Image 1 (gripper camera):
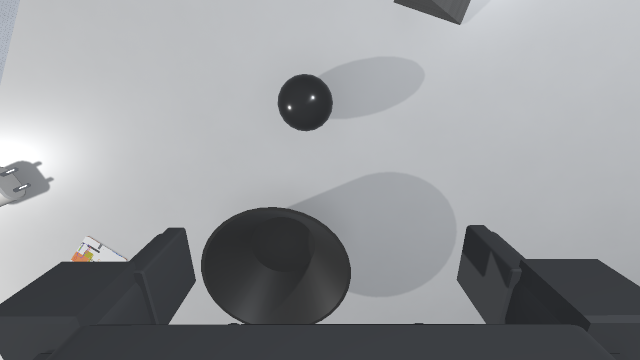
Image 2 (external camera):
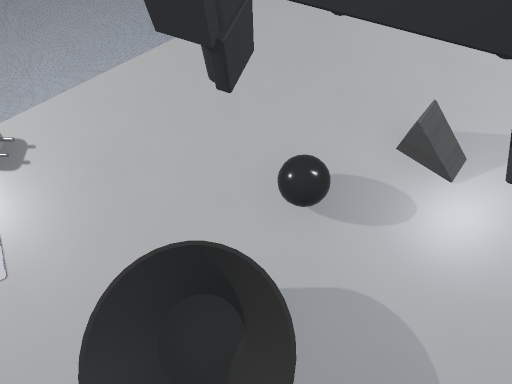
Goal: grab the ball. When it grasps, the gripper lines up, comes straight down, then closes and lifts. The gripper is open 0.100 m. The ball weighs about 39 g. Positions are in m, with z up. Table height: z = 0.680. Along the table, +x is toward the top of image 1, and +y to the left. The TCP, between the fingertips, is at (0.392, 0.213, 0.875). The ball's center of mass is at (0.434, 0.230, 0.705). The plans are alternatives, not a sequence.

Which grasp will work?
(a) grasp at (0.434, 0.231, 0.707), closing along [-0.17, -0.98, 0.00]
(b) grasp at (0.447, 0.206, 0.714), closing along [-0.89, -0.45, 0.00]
(a)

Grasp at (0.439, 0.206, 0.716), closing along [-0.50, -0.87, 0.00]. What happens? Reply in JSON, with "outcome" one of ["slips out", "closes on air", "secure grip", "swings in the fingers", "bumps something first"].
{"outcome": "slips out"}

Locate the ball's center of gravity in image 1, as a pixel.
(305, 103)

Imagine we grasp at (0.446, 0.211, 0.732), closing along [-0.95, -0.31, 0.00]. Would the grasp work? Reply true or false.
false

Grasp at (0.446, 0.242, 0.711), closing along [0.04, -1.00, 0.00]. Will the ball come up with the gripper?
Yes

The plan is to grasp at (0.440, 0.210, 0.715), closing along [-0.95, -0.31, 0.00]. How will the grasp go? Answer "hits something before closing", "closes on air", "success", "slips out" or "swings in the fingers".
slips out
